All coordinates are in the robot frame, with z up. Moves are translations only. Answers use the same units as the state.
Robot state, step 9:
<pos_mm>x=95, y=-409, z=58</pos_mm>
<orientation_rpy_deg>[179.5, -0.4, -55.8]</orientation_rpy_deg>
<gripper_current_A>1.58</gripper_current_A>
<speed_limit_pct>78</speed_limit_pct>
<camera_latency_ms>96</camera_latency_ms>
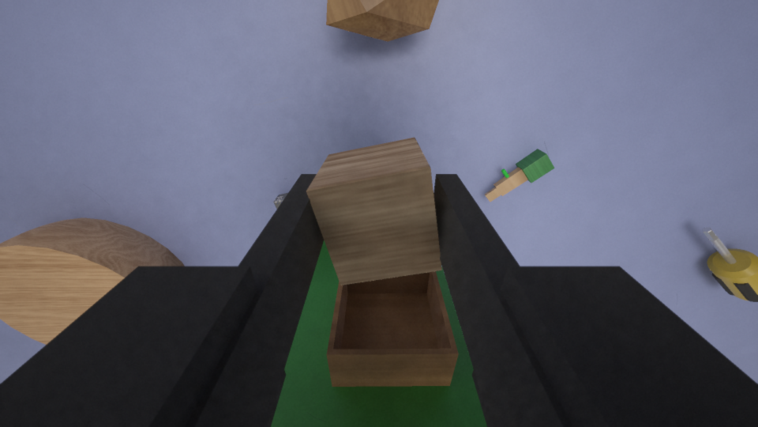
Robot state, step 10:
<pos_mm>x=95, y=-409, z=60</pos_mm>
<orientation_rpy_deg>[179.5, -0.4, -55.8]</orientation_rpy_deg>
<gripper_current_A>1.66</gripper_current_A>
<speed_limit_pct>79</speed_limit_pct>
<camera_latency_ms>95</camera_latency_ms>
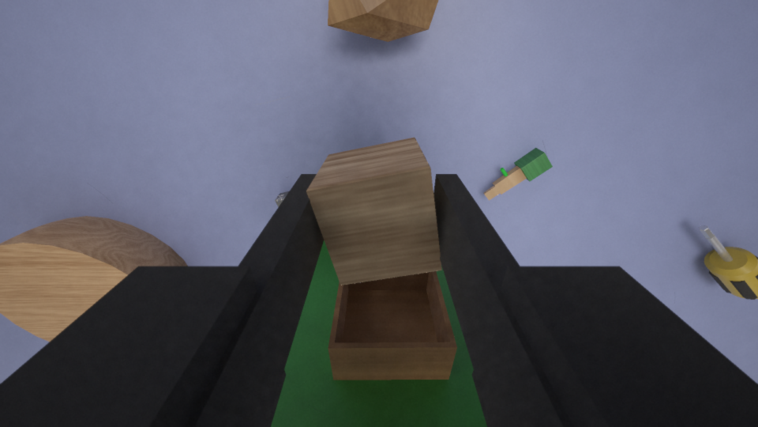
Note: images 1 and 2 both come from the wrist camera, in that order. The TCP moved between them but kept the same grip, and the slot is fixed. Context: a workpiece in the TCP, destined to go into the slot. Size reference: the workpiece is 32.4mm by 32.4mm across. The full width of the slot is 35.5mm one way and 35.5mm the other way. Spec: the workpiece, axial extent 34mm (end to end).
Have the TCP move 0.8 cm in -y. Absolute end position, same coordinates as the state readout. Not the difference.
x=95, y=-417, z=60

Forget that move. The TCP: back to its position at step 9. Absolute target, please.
x=95, y=-409, z=58
